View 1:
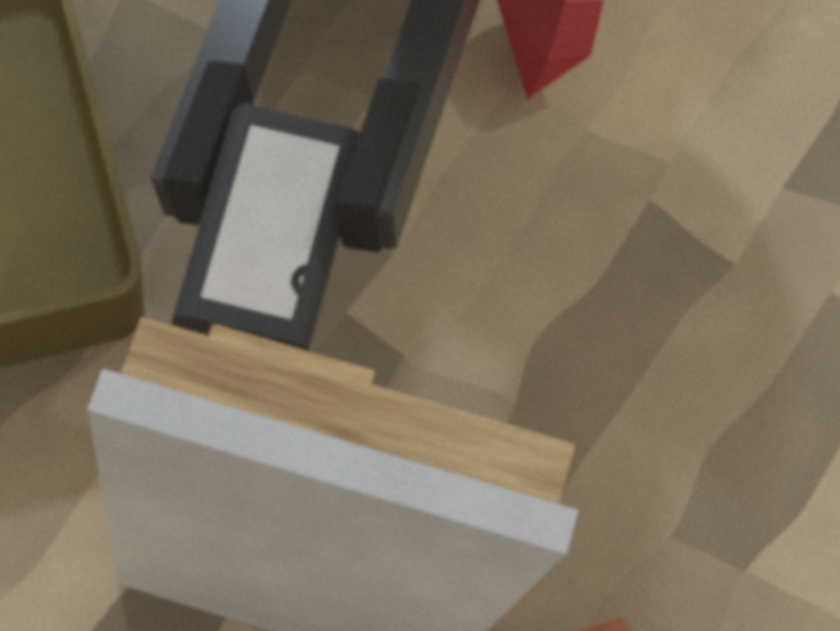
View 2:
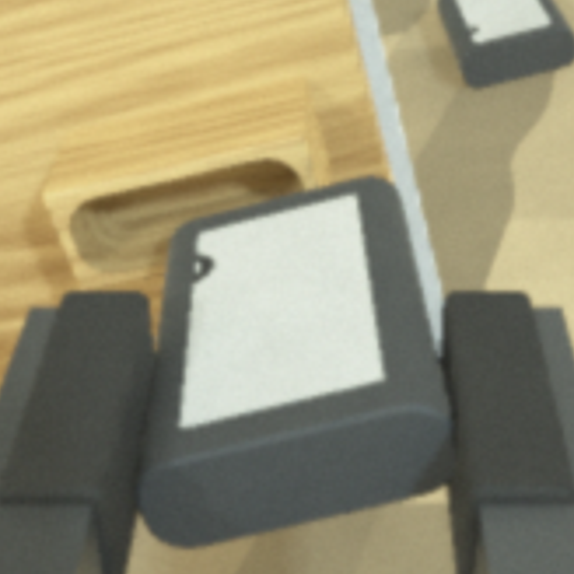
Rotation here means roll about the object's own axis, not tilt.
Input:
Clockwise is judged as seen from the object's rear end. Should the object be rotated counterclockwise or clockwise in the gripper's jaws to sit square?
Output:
Clockwise
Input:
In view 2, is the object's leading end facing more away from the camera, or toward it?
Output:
Away
